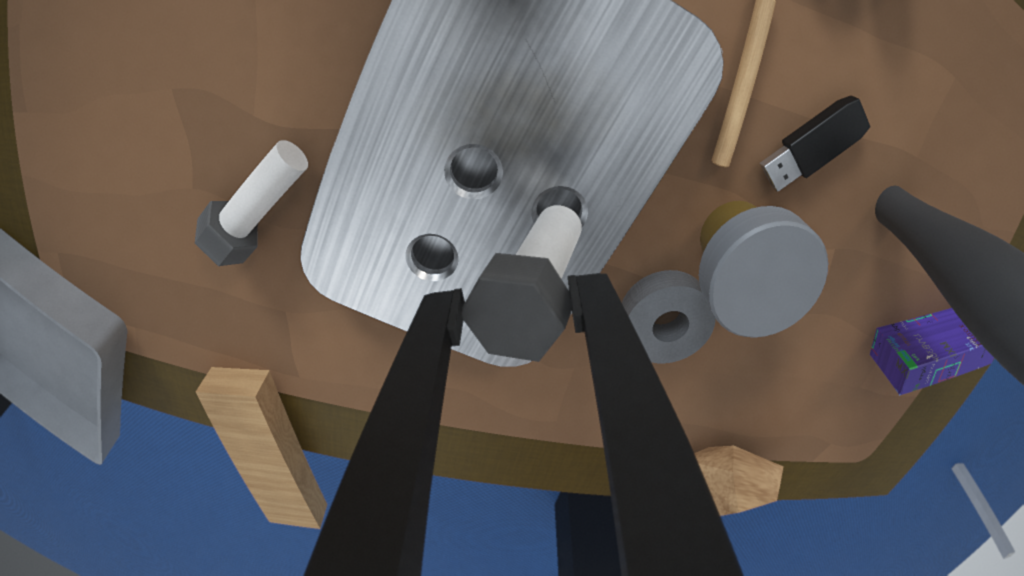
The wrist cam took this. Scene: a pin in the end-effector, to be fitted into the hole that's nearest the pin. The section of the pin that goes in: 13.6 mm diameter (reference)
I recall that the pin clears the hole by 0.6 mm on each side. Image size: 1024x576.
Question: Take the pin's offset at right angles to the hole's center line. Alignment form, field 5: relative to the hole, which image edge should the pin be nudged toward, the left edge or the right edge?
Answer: Right edge

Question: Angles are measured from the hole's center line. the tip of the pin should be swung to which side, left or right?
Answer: left

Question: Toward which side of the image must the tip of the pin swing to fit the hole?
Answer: Left

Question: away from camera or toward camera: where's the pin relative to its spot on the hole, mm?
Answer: away from camera, 1.0 mm
